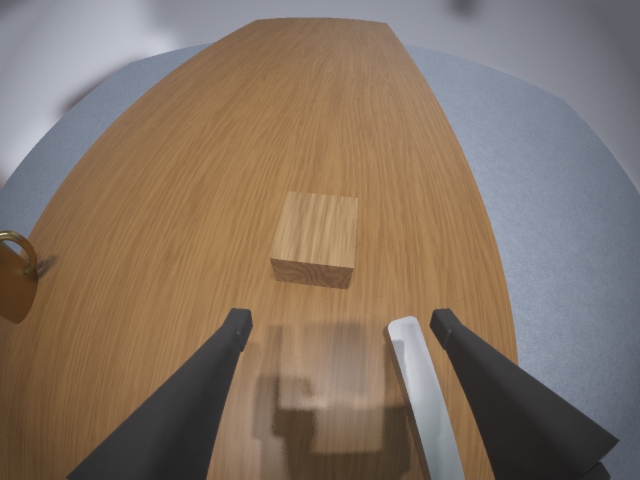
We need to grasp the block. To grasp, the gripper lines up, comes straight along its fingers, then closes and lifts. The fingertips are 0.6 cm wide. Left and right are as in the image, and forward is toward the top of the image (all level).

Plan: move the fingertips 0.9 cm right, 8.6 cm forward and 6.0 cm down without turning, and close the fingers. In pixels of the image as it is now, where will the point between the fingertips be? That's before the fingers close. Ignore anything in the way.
(343, 230)

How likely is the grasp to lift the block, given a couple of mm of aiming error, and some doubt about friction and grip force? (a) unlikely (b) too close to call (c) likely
a
